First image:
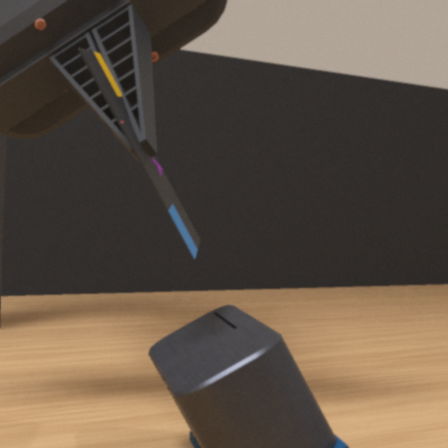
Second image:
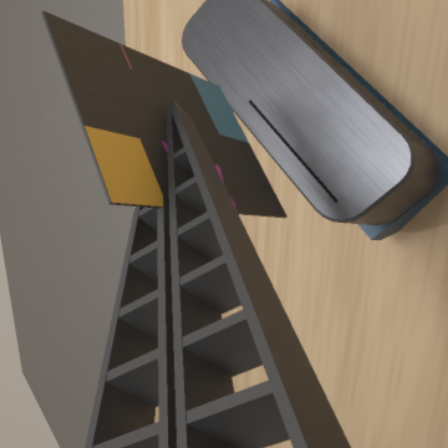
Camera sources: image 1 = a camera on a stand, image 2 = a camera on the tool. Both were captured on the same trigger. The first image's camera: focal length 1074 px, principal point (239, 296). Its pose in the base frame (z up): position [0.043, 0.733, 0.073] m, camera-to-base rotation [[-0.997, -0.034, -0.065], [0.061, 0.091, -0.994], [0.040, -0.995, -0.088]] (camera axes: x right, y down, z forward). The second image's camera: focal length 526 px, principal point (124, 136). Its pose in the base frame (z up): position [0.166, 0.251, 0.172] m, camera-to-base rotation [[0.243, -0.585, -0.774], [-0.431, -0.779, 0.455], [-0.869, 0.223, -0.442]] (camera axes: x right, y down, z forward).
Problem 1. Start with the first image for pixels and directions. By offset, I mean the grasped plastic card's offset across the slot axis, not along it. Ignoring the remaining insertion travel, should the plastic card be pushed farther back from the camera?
No.
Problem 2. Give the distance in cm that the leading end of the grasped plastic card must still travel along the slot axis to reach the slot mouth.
2.93 cm
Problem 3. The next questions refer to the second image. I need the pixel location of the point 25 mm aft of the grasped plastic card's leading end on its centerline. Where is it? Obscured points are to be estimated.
(213, 137)
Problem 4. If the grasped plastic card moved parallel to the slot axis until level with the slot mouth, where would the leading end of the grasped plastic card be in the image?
(286, 157)
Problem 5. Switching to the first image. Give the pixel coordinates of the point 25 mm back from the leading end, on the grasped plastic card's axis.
(166, 193)
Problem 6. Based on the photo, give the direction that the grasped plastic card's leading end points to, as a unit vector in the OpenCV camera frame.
[0.47, 0.87, 0.16]
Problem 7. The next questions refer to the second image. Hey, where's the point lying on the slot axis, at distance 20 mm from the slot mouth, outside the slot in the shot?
(267, 140)
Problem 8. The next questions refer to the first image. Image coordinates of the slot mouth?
(224, 320)
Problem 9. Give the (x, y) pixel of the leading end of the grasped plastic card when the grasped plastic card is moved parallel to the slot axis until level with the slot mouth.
(232, 314)
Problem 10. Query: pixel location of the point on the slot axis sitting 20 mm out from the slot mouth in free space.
(200, 275)
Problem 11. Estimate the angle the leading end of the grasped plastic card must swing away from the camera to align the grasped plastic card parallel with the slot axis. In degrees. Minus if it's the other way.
0
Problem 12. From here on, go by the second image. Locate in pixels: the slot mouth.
(290, 147)
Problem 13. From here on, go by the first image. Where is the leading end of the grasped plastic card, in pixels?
(197, 249)
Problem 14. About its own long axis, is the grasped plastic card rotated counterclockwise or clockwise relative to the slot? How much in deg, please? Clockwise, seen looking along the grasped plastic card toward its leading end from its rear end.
11 degrees clockwise
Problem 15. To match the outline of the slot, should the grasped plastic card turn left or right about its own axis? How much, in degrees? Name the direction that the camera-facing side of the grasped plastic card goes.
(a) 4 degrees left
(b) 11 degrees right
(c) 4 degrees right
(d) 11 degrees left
b
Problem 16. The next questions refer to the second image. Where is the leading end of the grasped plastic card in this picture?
(250, 147)
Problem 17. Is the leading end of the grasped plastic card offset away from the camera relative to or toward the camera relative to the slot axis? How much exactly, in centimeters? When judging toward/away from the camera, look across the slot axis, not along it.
0.03 cm away
